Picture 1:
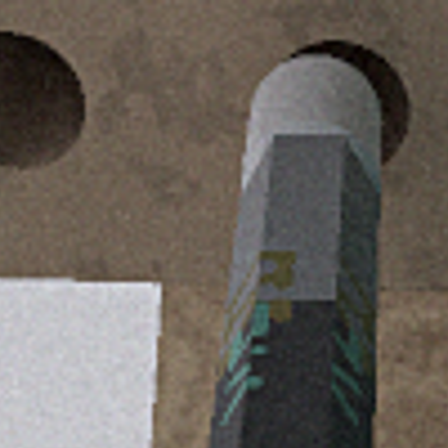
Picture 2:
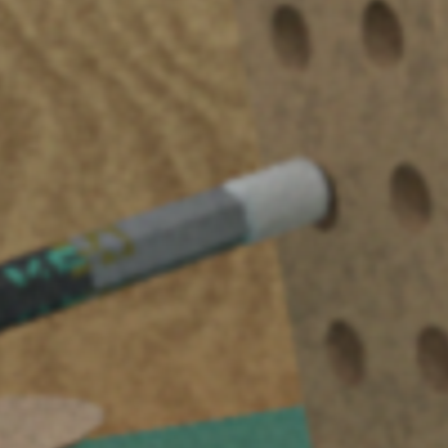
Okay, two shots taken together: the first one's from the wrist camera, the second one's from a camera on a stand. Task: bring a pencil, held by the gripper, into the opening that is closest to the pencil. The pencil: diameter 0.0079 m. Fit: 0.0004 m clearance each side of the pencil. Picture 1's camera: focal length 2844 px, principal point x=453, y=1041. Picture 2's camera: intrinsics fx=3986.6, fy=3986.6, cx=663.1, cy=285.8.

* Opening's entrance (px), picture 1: x=338, y=110
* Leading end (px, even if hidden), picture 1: x=316, y=115
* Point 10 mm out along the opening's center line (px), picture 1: x=324, y=184
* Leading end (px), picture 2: x=312, y=187
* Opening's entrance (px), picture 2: x=318, y=197
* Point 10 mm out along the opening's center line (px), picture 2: x=250, y=214
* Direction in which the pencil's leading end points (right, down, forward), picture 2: [0.70, -0.28, 0.66]
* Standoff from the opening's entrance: 0.4 mm
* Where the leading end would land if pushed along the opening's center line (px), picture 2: x=315, y=187
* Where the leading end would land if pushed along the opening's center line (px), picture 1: x=317, y=112
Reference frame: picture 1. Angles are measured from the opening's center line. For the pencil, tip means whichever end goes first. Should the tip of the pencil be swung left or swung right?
It should be swung right.
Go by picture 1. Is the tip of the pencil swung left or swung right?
It's swung left.
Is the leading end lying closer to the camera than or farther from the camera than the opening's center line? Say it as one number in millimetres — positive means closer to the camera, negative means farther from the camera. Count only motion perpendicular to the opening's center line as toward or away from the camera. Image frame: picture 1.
-0.4
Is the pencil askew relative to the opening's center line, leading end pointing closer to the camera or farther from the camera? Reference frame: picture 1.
Farther
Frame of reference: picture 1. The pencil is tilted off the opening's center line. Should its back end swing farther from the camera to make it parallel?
Yes
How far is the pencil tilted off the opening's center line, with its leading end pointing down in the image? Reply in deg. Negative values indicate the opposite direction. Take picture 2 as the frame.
-4.4
